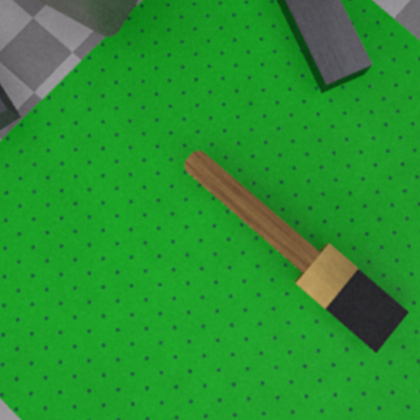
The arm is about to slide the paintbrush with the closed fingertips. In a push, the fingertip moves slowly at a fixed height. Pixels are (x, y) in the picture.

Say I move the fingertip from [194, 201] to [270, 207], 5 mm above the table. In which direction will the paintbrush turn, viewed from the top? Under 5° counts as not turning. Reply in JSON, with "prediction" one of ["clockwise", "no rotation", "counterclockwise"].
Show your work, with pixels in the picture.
In the picture, it goes mostly right.
The center of mass is at [303, 256].
The push's line passes above the center of mass.
Pushing right, above the center of mass, turns it clockwise.
Answer: {"prediction": "clockwise"}
